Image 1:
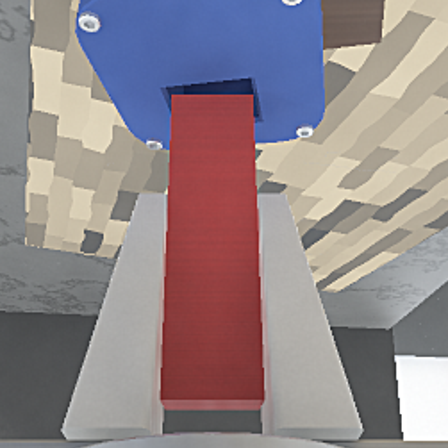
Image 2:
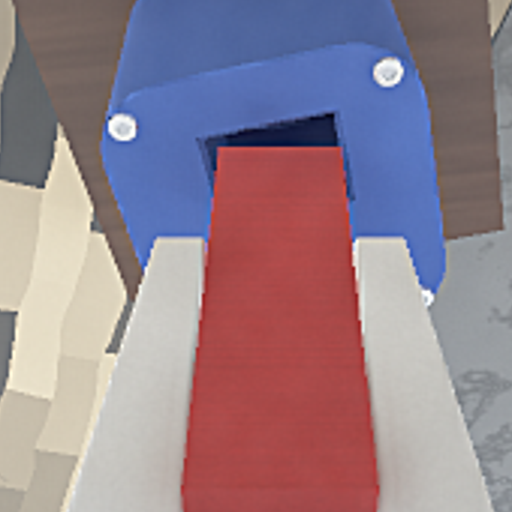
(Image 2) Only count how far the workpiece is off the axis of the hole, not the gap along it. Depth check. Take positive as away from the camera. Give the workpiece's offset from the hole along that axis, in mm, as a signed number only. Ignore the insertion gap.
+1.0
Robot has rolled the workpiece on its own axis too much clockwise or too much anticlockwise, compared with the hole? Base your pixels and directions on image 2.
clockwise
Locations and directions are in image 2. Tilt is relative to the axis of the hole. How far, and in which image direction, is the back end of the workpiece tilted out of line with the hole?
2° to the left
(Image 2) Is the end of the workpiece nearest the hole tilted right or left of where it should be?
right
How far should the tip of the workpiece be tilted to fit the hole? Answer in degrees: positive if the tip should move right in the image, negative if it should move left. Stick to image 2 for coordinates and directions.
-2°
